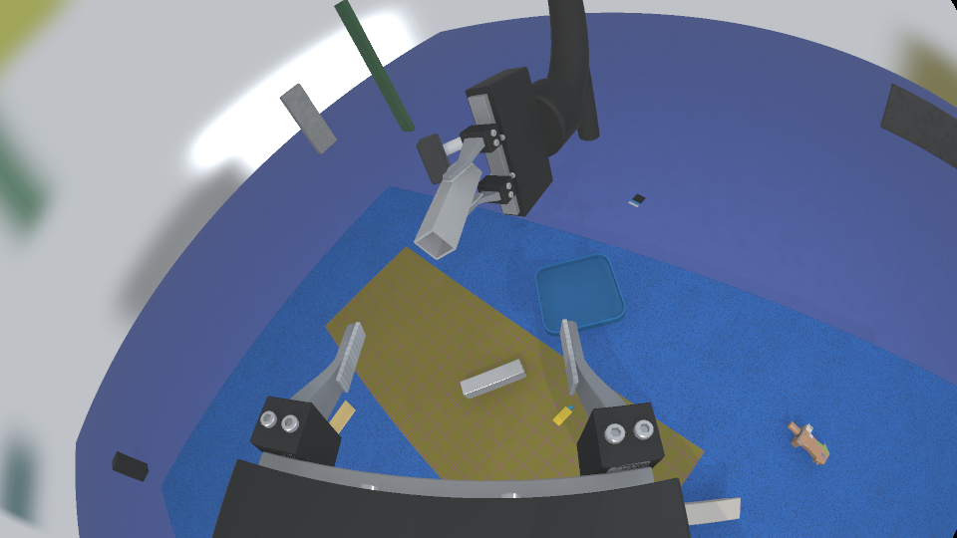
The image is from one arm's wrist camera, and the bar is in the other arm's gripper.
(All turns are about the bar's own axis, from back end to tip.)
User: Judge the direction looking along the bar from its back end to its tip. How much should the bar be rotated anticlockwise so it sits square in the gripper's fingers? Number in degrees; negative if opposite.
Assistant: 27
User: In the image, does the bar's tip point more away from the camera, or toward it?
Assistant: toward
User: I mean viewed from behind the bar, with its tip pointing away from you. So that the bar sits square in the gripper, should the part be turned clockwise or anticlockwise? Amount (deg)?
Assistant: anticlockwise, 27°
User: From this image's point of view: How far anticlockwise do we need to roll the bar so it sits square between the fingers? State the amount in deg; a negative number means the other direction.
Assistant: -27
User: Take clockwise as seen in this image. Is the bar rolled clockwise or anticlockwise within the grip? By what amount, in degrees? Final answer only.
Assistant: anticlockwise, 27°
